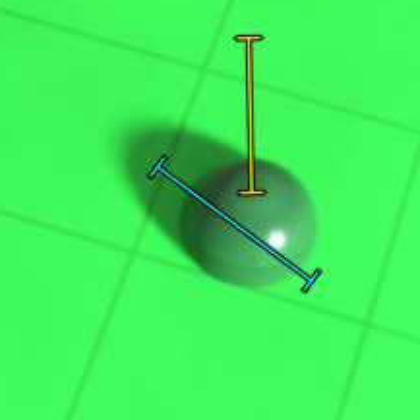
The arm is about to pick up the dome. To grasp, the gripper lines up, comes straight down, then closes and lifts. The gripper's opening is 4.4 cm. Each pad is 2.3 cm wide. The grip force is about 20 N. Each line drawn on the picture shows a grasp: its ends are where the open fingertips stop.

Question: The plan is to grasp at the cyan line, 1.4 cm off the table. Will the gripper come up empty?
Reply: Yes.
